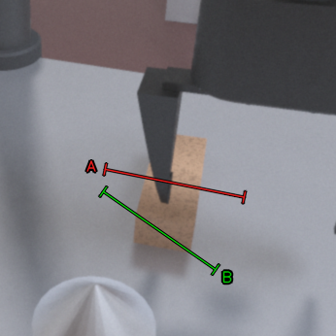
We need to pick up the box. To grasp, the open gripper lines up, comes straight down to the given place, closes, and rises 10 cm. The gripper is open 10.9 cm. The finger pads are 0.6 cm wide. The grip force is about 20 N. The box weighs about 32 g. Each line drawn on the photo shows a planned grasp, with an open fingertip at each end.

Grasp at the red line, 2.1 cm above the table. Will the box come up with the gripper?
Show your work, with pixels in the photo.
Open fingertips: (105, 169) and (244, 197)
Way in: clear.
The fingers overlap it by 0.7 cm from their tips.
Width at the pads: 4.1 cm
Once gripped, the pads press on it head-on.
Weight: about 32 g
Center of mass: (172, 187), 0.4 cm horizontally from the middle of where it's gripped
The pads can hold that.
Answer: Yes
